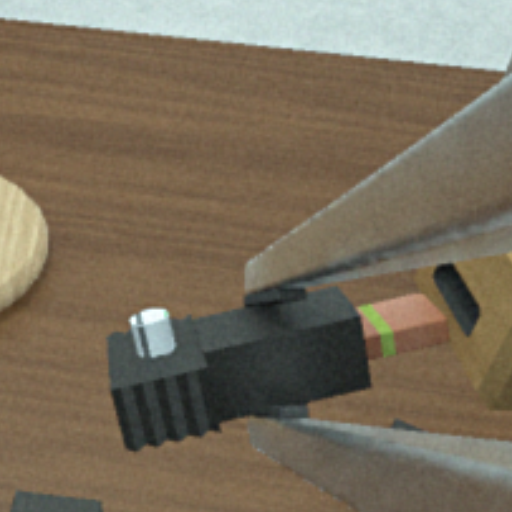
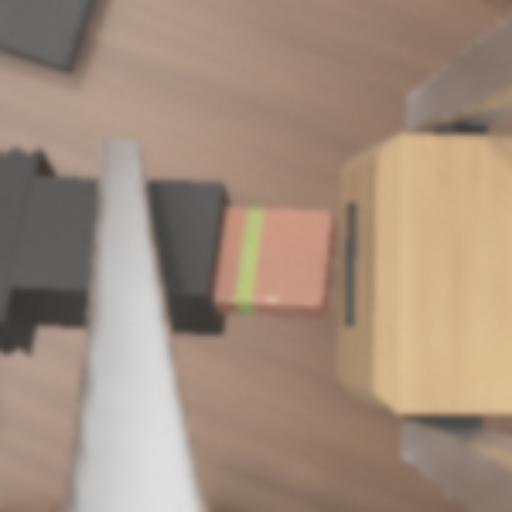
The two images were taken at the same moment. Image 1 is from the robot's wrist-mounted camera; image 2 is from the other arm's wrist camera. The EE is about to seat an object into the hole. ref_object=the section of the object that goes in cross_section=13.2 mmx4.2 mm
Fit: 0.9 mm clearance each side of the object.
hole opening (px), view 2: [350, 264]
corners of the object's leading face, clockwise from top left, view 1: [421, 292], [447, 317], [450, 341], [424, 315]
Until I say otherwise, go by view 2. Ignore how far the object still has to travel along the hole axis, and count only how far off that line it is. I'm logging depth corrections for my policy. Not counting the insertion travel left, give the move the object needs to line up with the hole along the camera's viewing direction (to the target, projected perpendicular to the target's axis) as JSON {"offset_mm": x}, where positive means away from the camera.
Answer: {"offset_mm": -4.9}
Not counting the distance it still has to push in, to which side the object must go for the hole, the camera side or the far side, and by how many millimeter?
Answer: To the camera side, 4.9 mm.
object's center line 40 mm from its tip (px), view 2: [20, 251]
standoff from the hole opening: 1.7 mm
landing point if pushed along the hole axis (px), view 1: [444, 316]
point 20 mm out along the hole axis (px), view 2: [183, 262]
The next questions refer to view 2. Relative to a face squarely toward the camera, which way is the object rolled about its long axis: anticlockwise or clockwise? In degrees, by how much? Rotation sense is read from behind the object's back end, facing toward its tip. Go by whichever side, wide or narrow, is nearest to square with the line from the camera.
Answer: anticlockwise, 26°
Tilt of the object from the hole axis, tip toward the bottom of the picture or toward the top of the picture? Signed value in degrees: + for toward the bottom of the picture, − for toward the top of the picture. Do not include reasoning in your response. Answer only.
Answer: 1
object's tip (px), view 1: [435, 316]
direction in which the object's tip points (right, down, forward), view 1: [0.97, -0.23, -0.05]
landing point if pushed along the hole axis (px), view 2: [342, 264]
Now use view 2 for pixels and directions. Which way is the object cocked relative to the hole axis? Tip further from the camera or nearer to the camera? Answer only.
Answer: nearer
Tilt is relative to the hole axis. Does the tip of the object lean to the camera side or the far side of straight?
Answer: It leans to the camera side, by 18°.
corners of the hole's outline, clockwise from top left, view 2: [346, 203], [356, 200], [355, 327], [344, 326]
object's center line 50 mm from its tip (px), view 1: [132, 386]
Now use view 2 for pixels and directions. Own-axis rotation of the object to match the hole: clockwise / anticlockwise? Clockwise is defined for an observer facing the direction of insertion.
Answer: clockwise
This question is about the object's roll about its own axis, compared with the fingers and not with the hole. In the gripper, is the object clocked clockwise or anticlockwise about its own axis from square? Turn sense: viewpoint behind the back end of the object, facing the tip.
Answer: clockwise
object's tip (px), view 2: [328, 264]
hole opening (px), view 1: [455, 293]
